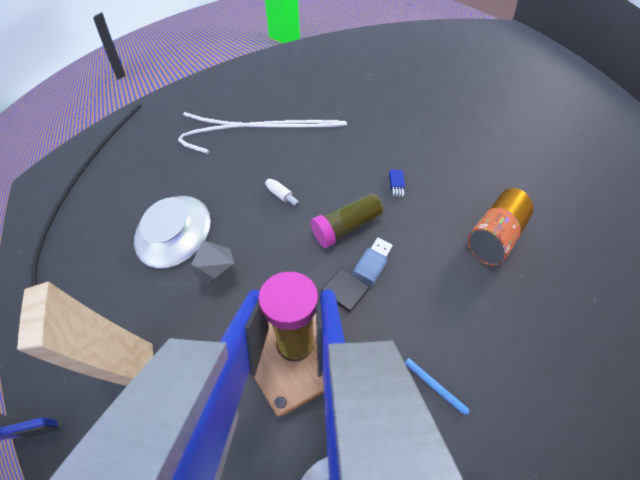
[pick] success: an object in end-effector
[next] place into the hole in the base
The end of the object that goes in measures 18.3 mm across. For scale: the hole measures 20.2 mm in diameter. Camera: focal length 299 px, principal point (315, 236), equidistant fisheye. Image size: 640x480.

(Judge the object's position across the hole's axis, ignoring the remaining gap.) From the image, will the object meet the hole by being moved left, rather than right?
Yes
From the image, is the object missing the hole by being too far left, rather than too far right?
No
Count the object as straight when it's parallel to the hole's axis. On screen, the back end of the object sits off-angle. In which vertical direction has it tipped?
Up
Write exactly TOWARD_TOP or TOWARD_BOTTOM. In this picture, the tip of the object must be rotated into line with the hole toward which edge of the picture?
TOWARD_TOP
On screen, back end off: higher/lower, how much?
Higher, 8.3°
